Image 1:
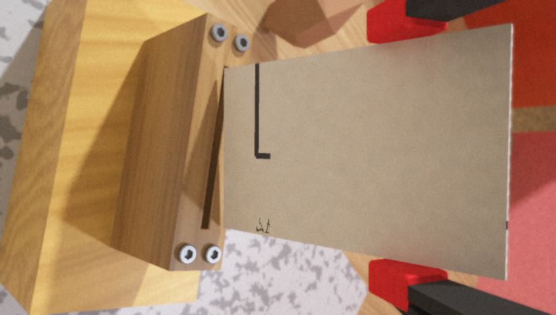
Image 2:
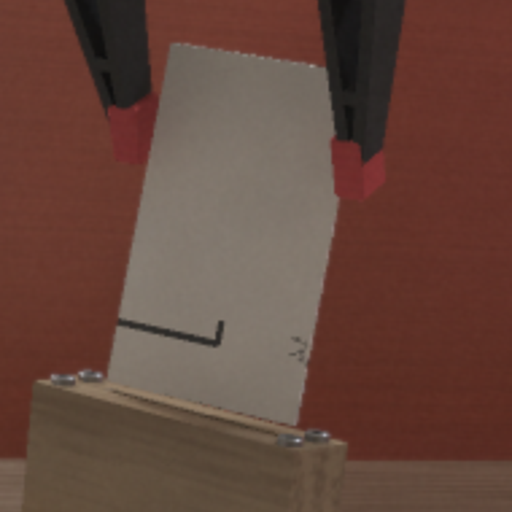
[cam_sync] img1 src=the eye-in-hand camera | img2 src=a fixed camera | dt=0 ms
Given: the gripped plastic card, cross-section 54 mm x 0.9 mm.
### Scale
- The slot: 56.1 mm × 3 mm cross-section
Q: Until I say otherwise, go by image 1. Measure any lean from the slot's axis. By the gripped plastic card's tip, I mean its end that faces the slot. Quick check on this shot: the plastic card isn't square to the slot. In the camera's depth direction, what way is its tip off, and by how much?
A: Toward the camera, 8°
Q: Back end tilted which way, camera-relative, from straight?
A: Away from the camera.
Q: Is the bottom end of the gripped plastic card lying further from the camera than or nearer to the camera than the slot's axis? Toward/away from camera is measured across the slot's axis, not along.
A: Further
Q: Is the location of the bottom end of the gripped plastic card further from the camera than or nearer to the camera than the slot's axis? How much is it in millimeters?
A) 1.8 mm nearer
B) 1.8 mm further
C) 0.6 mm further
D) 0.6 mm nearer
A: B
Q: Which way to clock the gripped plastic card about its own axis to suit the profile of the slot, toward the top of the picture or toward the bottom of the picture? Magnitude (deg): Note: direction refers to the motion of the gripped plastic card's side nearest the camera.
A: 10° up
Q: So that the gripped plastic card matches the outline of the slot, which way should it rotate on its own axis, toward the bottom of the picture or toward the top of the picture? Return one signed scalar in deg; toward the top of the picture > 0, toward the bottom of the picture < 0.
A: +10
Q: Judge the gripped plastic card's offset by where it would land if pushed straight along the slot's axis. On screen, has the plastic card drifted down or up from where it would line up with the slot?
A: Down
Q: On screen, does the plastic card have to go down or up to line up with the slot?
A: Up
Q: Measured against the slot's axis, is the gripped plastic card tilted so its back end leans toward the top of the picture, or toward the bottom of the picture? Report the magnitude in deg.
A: 2° down
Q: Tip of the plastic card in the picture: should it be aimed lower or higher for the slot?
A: lower
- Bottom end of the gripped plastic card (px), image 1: (224, 148)
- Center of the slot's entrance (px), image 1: (216, 146)
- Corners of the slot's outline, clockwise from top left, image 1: (224, 65), (231, 68), (208, 229), (201, 228)
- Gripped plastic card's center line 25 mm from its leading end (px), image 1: (281, 149)
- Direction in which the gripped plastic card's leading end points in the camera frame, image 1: [-0.78, -0.02, 0.63]
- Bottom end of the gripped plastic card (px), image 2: (199, 403)
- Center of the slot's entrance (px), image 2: (191, 411)
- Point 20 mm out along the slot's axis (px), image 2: (199, 330)
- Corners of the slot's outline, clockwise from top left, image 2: (104, 389), (112, 388), (283, 434), (275, 435)
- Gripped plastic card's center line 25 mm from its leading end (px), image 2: (218, 302)
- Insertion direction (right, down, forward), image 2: [-0.10, 0.99, 0.10]
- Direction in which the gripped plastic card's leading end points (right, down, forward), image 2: [-0.19, 0.98, -0.01]
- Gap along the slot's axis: 1.9 mm
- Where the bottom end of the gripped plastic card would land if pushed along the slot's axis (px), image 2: (198, 411)
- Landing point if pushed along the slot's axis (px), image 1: (220, 148)
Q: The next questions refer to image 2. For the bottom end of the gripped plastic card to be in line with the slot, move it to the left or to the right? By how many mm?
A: 1.6 mm left
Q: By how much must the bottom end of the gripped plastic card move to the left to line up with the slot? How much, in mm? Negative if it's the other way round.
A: +1.6
